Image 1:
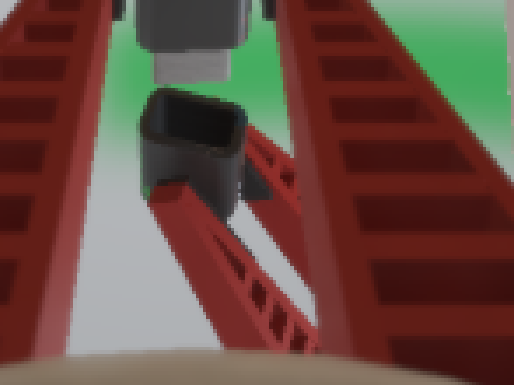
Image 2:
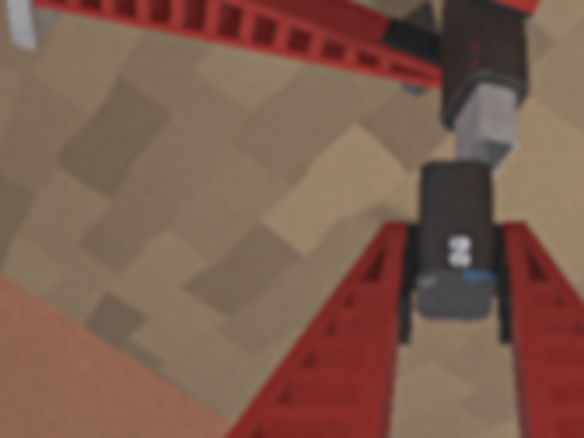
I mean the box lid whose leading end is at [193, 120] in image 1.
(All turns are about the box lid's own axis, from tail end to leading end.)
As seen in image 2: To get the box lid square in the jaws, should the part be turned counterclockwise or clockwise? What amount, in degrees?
1.4 degrees counterclockwise
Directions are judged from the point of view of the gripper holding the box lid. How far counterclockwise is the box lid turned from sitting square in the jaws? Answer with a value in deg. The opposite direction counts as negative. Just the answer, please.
-1.4
